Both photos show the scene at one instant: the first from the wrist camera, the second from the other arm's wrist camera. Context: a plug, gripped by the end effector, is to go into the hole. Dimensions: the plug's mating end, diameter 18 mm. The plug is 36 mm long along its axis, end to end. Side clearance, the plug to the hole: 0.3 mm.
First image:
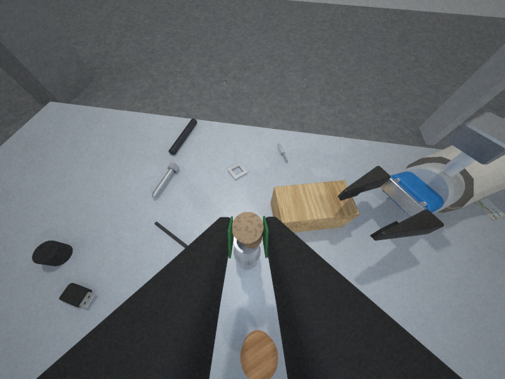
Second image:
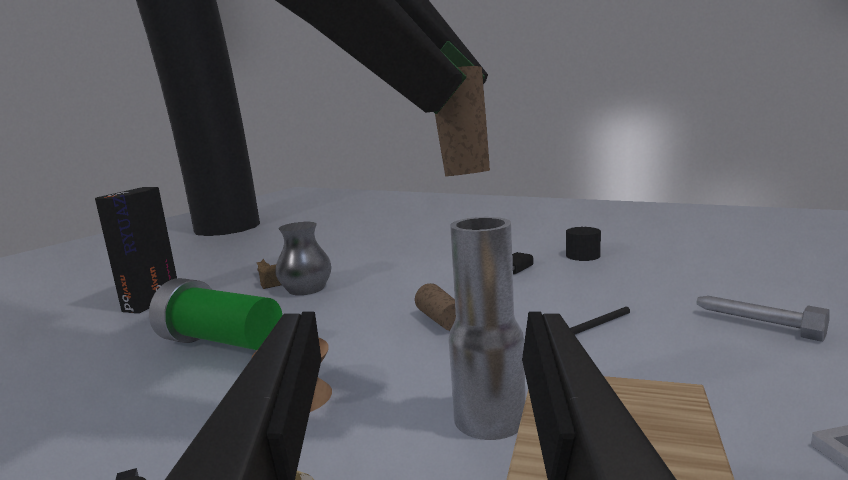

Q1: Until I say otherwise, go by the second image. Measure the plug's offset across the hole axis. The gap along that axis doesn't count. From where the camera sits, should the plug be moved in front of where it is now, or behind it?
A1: behind
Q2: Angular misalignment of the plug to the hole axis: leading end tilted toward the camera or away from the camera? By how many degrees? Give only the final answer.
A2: toward, 6 degrees
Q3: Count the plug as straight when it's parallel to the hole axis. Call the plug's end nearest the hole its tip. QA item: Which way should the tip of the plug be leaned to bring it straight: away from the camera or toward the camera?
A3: The tip should be leaned 6° away from the camera.
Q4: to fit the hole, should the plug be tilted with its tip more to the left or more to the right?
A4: left
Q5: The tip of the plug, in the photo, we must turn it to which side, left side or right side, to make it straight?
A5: left
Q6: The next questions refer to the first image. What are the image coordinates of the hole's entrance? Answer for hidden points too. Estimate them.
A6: (246, 240)
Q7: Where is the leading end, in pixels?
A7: (251, 237)
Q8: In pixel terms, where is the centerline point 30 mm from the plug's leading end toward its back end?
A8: (248, 229)
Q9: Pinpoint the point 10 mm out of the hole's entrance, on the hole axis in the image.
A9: (246, 237)
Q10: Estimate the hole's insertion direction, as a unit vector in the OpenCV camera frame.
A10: [-0.02, 0.50, 0.87]
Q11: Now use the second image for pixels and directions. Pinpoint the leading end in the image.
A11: (467, 173)
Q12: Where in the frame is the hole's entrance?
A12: (480, 223)
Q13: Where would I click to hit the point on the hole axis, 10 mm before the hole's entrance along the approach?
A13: (479, 197)
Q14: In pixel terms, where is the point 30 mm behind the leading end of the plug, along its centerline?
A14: (457, 90)
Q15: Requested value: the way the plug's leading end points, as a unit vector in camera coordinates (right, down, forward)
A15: [0.13, 0.98, 0.14]
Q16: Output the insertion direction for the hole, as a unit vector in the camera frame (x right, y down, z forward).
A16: [0.07, 0.96, 0.26]
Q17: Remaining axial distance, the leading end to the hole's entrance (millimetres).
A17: 20 mm
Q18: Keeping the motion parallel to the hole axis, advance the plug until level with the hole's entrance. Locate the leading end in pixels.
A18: (470, 225)
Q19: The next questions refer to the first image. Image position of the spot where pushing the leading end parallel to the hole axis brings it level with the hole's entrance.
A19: (251, 243)
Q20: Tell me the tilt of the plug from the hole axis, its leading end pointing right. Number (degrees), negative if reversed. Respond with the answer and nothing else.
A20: 5
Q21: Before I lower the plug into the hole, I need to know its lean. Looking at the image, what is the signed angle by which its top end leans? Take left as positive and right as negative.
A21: 5°
